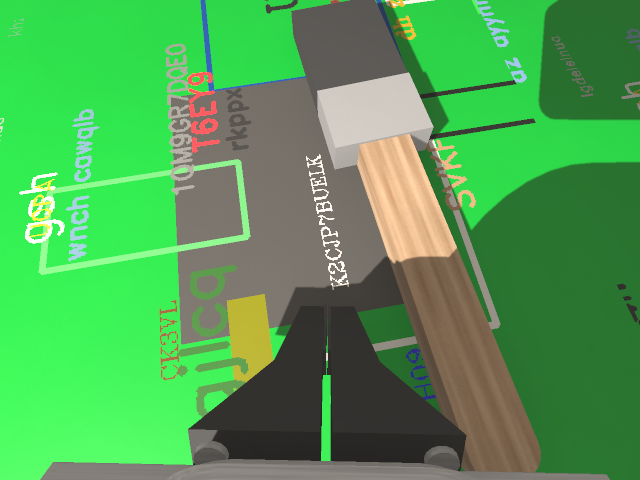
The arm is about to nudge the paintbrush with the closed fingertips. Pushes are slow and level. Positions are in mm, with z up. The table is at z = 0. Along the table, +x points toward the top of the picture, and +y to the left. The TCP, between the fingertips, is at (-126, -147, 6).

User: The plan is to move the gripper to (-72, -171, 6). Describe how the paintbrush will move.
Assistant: It slides, and turns counterclockwise by about 15° (seen from above).

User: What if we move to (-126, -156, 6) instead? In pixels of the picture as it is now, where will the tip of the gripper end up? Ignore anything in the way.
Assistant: (356, 316)

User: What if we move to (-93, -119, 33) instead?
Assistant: (223, 173)

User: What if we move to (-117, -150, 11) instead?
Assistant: (337, 280)
